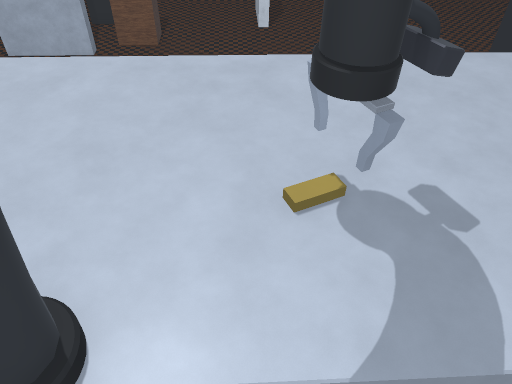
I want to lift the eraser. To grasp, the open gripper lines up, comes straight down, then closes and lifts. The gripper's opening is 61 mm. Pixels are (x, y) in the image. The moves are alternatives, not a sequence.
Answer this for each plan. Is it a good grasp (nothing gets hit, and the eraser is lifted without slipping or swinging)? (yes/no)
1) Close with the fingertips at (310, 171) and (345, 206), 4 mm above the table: yes
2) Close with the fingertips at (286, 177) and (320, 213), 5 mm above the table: yes
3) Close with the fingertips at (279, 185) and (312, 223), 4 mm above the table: yes
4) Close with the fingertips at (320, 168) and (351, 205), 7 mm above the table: yes
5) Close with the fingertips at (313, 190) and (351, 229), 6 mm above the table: no
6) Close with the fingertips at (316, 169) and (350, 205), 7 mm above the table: yes
